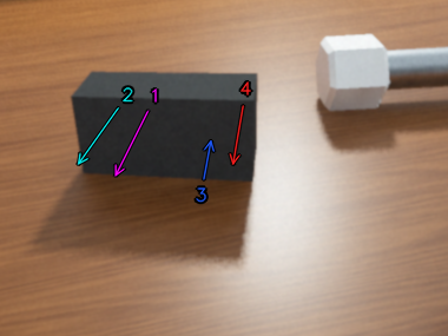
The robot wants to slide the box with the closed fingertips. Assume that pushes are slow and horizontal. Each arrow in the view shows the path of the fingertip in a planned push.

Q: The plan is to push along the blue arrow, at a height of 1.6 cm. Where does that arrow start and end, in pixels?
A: From [203, 179] to [210, 141]

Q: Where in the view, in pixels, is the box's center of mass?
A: [168, 124]

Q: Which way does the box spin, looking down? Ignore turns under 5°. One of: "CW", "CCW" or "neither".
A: CCW
